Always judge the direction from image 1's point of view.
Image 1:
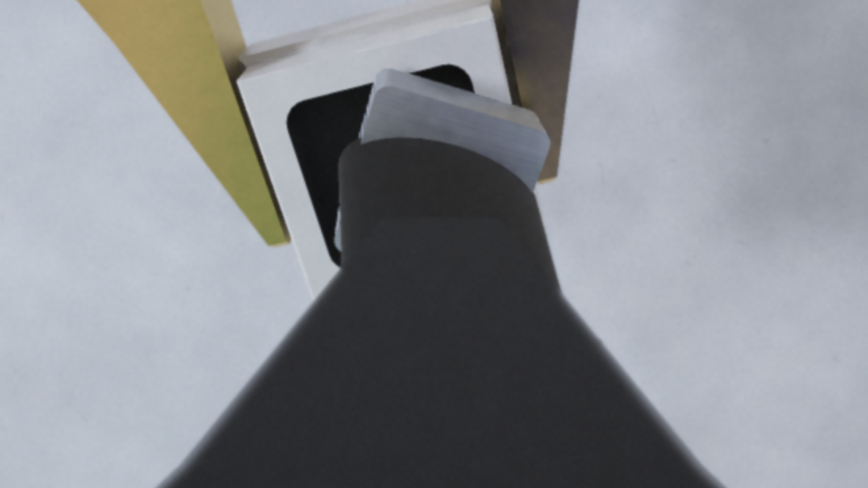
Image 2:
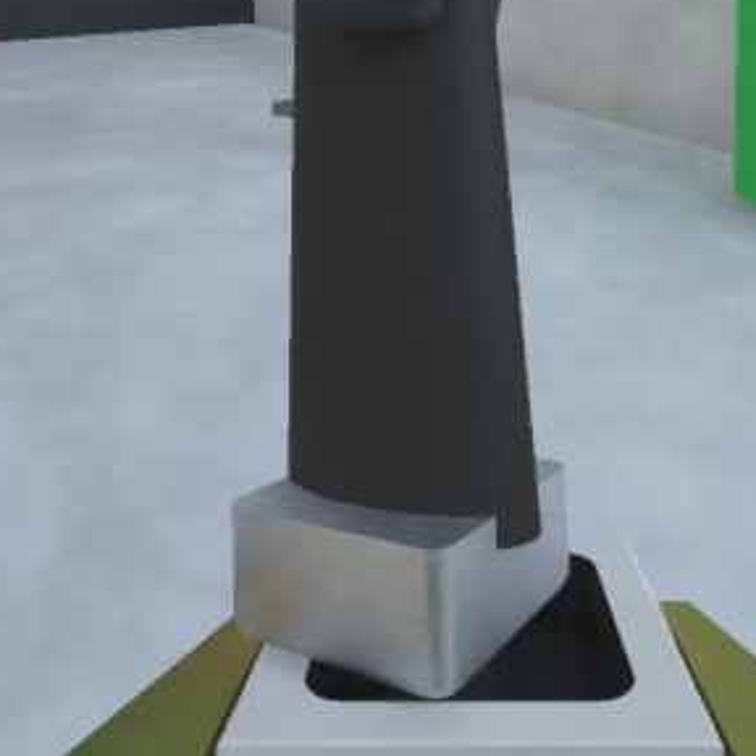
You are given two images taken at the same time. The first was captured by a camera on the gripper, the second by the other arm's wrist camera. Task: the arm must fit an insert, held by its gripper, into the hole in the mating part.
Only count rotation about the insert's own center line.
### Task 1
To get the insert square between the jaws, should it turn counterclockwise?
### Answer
yes
